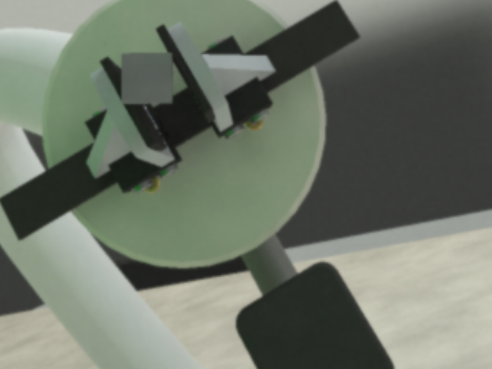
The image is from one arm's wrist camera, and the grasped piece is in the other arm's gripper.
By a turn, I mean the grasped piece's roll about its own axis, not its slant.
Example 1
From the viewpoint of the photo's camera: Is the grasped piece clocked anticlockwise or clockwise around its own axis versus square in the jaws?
clockwise
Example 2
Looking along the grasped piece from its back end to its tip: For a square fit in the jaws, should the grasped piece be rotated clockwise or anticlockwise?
clockwise
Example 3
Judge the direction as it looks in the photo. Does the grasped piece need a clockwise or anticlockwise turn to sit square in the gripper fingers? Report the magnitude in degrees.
anticlockwise, 29.5°
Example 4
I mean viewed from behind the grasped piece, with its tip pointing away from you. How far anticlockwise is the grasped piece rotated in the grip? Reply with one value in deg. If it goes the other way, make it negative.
+29.5
